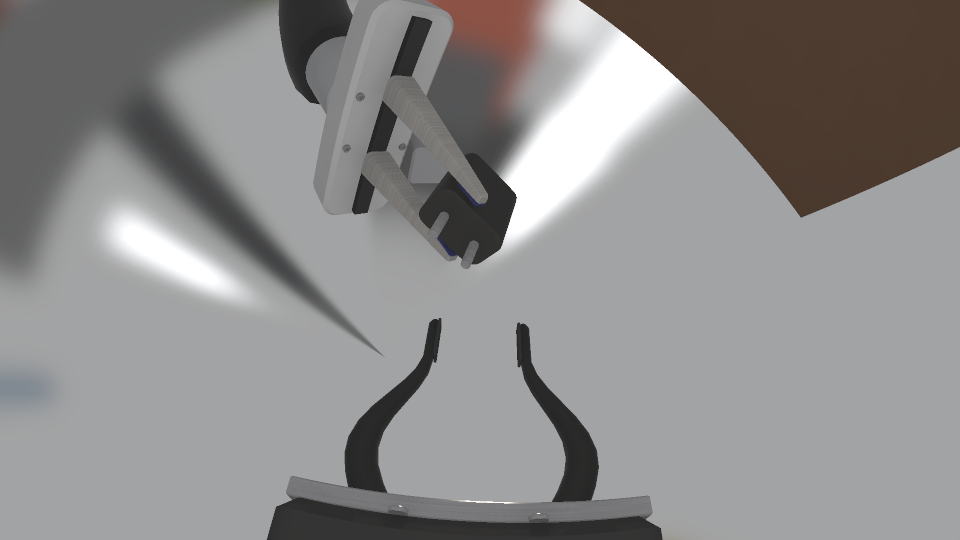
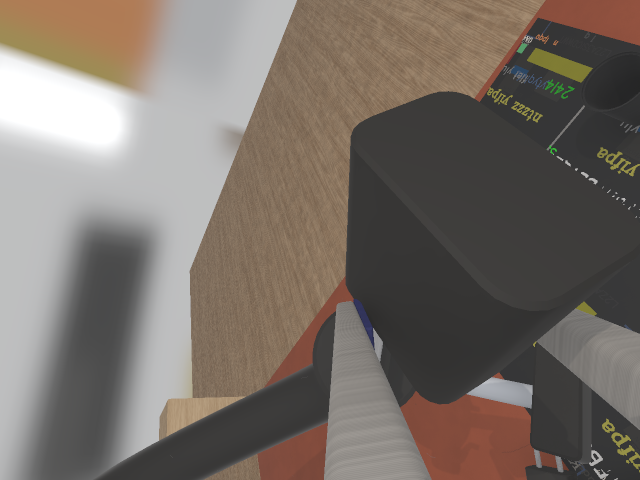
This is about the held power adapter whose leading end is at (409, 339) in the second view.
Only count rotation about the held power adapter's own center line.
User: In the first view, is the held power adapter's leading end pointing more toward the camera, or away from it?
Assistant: Toward
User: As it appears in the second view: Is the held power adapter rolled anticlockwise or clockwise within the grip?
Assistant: Anticlockwise
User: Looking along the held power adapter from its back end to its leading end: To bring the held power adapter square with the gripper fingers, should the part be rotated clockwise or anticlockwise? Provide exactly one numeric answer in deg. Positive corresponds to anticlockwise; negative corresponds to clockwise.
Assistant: -21
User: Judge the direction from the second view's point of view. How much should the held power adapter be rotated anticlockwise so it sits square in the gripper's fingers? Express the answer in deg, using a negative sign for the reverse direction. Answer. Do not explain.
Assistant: -21
